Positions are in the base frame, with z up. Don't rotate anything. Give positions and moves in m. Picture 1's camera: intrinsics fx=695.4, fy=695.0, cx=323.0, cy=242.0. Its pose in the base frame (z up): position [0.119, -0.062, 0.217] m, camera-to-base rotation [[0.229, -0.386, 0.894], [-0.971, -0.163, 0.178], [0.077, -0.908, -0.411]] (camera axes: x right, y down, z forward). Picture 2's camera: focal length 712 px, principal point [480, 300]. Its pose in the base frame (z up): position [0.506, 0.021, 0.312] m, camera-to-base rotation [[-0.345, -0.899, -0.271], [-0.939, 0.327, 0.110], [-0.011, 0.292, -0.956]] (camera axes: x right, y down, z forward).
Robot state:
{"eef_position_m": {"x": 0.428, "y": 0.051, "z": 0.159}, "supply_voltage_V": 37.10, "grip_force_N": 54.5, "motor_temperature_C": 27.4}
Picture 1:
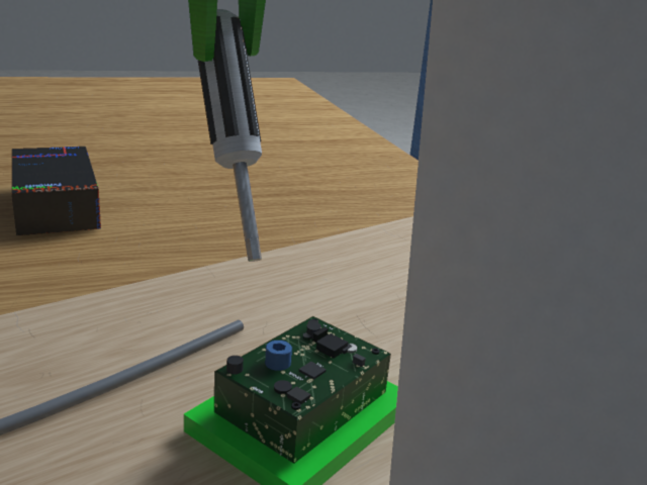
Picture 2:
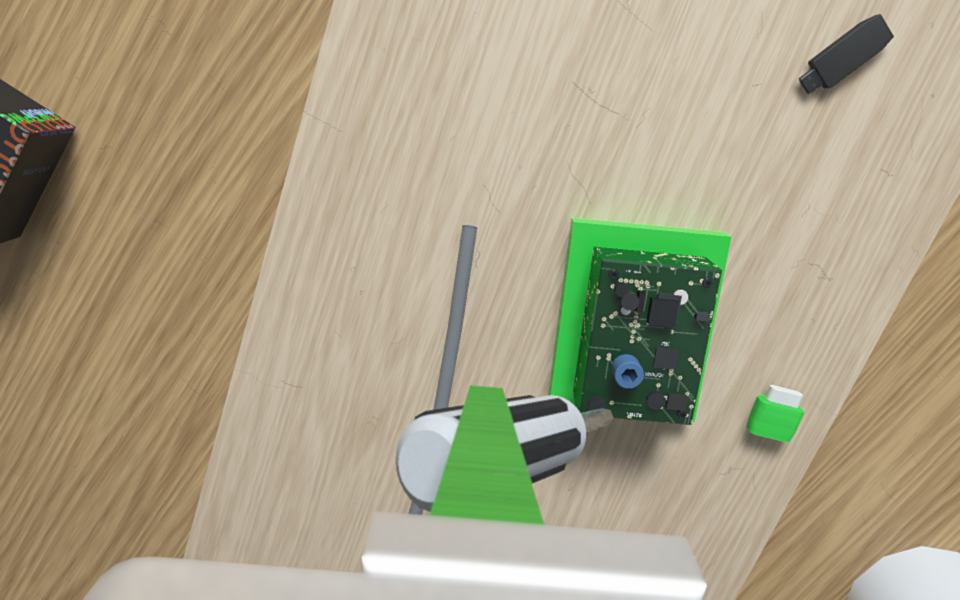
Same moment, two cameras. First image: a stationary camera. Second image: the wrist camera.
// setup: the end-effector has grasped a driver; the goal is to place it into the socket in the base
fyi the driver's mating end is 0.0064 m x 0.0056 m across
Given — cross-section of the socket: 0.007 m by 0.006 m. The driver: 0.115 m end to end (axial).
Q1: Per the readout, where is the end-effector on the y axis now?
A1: 0.051

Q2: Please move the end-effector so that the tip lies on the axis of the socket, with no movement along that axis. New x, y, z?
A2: {"x": 0.422, "y": 0.036, "z": 0.159}

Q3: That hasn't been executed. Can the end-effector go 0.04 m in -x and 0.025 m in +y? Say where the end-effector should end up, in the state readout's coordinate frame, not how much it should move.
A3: {"x": 0.388, "y": 0.076, "z": 0.159}

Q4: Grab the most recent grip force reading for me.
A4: 54.5 N
